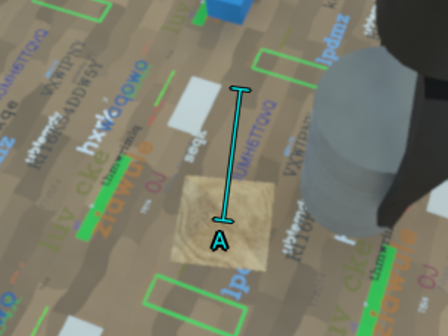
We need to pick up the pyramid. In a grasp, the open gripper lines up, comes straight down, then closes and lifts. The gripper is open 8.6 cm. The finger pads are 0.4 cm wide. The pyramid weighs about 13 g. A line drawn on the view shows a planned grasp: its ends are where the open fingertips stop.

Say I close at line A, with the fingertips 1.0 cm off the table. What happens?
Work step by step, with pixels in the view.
Open fingertips: (223, 220) and (240, 89)
Way in: a finger hits the pyramid at (226, 216).
Answer: A finger hits the pyramid on the way in.
